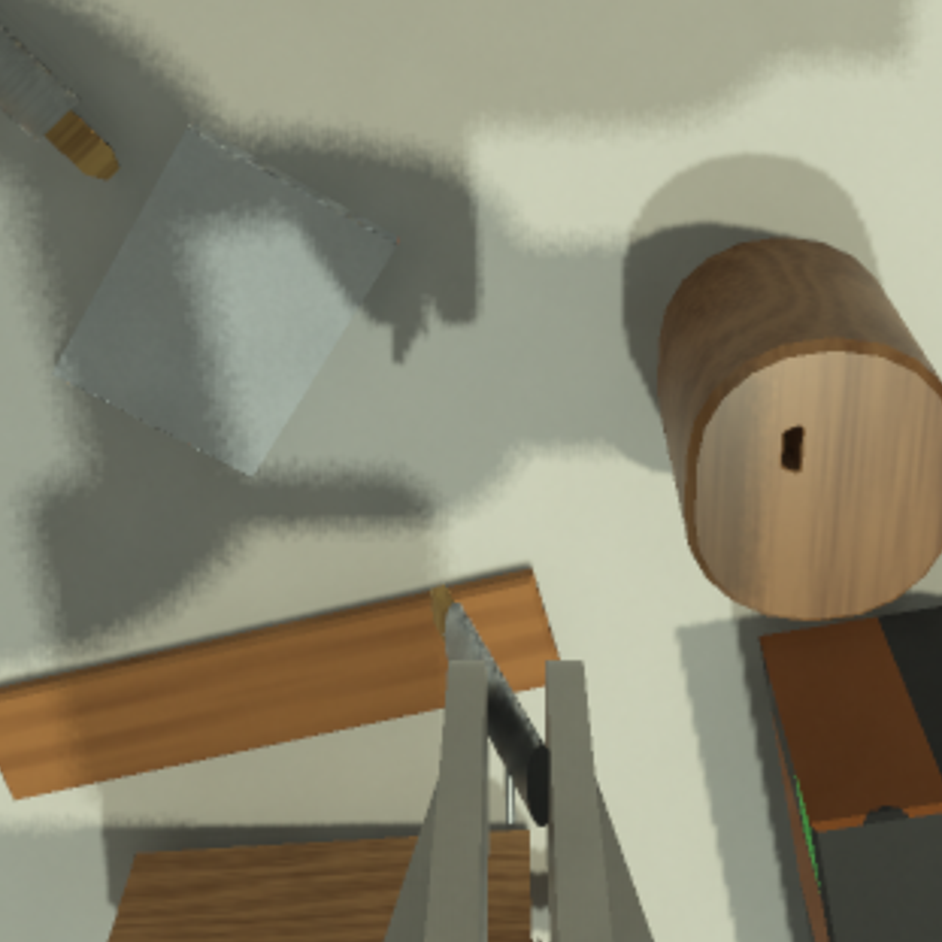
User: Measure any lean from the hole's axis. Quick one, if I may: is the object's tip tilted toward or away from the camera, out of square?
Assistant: Away
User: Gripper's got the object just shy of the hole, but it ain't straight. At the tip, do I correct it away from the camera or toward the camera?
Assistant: Toward
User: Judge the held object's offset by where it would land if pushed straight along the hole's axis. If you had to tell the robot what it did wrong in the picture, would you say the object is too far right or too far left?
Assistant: I'd say it's too far left.
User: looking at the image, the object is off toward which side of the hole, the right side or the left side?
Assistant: the left side
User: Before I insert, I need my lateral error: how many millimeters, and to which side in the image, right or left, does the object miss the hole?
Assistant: 33.4 mm, left
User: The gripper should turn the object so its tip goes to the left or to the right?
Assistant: So the tip goes to the right.
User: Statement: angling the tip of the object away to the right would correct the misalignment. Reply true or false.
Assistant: true
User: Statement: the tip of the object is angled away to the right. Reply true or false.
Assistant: false
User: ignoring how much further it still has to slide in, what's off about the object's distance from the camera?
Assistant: it's too far
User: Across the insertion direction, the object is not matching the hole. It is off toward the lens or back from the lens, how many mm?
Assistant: Back from the lens, 8.7 mm.
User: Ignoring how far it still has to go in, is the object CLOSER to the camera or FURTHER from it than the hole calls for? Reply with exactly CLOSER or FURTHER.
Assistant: FURTHER
